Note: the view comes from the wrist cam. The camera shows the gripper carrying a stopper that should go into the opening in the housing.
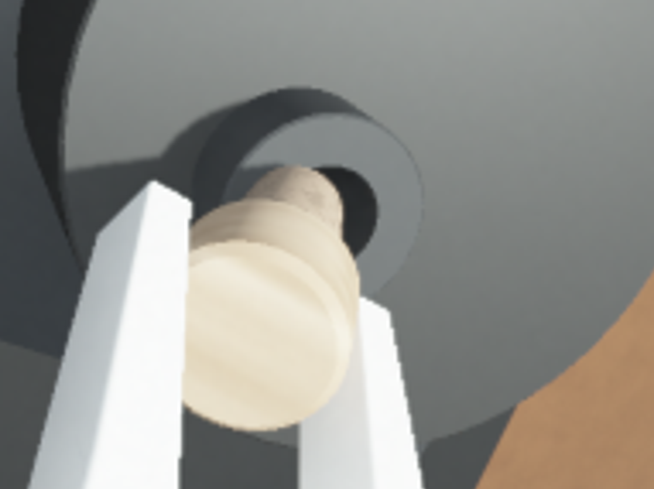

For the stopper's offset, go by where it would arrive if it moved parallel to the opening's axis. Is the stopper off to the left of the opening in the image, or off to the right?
It's off to the left.

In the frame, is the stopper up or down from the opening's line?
It's up from the line in the frame.

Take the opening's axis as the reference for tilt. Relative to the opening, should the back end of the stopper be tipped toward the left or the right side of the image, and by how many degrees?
Toward the right side, 27 degrees

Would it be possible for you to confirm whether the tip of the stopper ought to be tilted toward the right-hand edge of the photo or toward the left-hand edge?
It ought to be tilted toward the left-hand edge.

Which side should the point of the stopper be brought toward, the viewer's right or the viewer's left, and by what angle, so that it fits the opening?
The viewer's left, 27°
